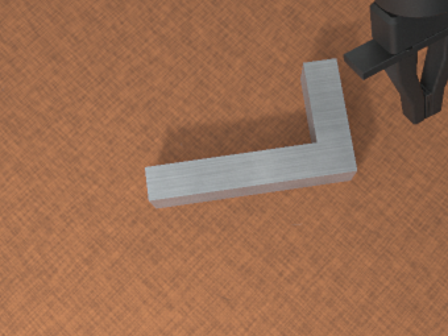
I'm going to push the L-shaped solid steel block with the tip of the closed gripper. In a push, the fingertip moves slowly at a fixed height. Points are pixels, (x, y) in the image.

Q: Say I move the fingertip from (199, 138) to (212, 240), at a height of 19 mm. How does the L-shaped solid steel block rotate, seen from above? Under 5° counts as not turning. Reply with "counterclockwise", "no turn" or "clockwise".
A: counterclockwise
